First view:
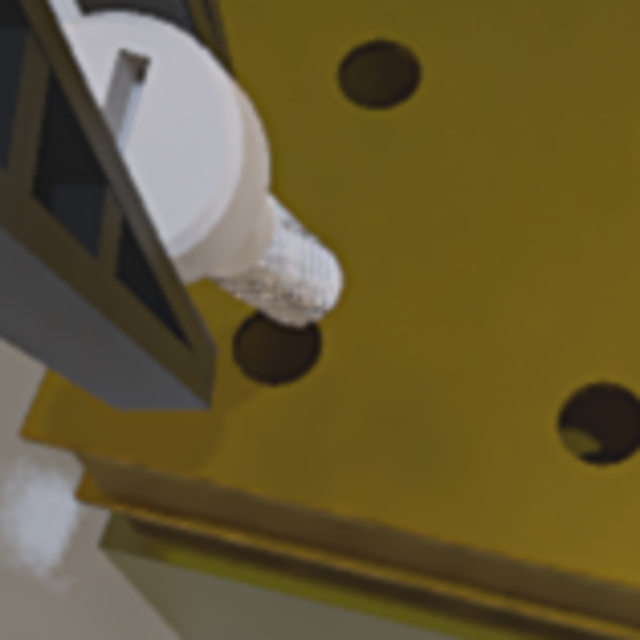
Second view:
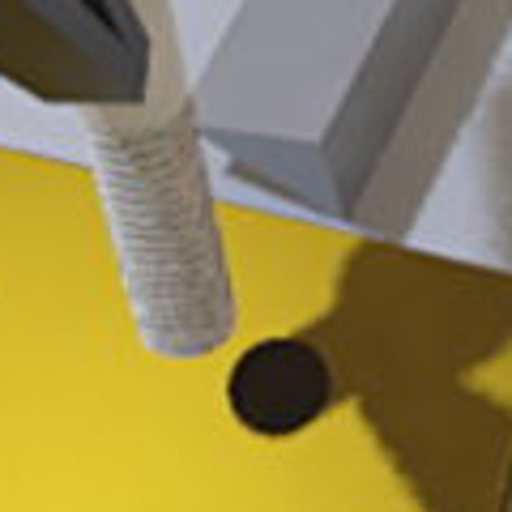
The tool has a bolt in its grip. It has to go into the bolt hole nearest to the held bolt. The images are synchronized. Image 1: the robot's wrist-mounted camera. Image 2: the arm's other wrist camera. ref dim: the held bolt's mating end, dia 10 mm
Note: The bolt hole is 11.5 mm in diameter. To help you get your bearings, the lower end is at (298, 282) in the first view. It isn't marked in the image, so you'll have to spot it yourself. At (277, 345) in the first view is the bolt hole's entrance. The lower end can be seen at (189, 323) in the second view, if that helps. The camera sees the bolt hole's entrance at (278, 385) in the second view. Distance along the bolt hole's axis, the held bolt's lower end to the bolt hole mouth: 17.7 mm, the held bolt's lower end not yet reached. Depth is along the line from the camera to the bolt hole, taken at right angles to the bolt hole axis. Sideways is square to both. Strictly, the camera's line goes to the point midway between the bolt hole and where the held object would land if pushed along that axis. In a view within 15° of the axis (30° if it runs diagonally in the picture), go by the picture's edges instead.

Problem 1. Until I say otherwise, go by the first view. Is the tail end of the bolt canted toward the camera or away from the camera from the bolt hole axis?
toward
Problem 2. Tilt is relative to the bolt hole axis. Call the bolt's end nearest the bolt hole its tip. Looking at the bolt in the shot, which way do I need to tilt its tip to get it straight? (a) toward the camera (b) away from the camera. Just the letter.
a
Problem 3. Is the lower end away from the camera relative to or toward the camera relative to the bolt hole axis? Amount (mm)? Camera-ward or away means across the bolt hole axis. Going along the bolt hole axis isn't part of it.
3.7 mm toward
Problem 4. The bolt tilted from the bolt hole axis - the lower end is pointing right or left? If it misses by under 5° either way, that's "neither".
right
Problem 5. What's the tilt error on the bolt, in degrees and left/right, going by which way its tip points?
9° right
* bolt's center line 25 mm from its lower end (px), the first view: (240, 237)
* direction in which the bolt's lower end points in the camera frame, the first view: [0.02, -0.04, 1.00]
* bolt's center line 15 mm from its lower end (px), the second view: (163, 221)
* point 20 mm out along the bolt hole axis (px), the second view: (244, 330)
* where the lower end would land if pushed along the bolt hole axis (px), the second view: (224, 372)
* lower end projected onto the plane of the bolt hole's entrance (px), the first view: (325, 355)
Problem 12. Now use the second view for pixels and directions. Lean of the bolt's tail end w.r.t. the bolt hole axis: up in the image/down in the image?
up
